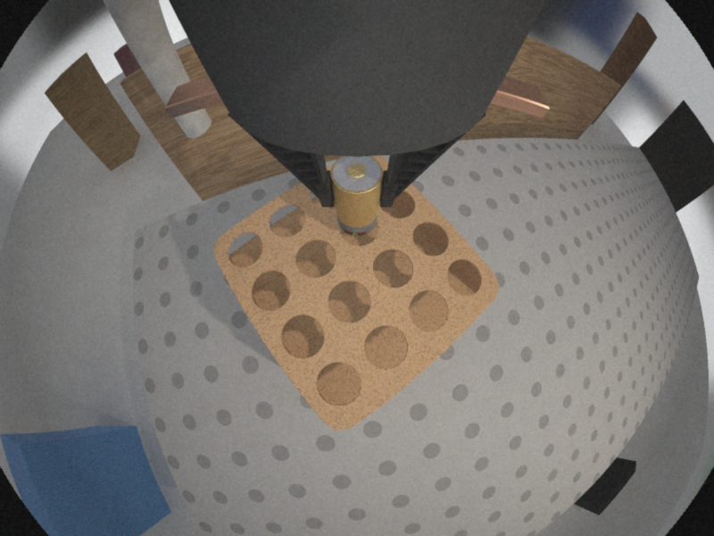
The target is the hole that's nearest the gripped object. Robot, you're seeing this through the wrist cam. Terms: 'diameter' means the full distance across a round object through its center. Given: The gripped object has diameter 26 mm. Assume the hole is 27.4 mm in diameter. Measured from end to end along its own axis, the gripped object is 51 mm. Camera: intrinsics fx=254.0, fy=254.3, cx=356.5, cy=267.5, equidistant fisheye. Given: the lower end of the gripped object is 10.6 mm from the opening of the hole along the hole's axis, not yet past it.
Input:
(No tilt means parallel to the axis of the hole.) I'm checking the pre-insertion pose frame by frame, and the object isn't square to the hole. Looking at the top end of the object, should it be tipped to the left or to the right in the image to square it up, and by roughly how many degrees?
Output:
To the right, about 3°
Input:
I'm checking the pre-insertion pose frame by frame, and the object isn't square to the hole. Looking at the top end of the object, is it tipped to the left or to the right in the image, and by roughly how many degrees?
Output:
To the left, about 3°
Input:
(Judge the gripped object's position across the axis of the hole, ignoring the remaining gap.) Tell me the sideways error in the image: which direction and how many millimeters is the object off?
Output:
Left, 2 mm
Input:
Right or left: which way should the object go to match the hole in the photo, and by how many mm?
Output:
Right, 2 mm
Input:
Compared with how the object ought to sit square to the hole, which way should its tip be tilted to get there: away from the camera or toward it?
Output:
Toward it
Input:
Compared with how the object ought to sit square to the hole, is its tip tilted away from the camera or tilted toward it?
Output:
Away from the camera
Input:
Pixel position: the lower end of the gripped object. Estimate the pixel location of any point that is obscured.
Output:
[357, 218]
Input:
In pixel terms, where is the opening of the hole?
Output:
[359, 228]
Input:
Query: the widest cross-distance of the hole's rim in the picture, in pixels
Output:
39
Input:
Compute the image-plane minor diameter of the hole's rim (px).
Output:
34
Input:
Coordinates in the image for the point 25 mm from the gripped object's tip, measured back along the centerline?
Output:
[357, 198]
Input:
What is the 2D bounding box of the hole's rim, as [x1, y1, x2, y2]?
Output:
[339, 211, 378, 246]
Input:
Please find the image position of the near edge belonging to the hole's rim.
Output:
[357, 245]
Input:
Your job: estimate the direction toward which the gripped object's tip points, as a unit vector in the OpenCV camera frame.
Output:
[0.00, 0.29, 0.96]
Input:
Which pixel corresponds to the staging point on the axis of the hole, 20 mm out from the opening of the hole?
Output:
[360, 213]
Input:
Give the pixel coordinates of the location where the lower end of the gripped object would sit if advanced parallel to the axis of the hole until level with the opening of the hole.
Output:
[356, 226]
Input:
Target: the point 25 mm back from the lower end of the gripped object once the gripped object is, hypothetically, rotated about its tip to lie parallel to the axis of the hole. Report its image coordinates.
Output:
[359, 196]
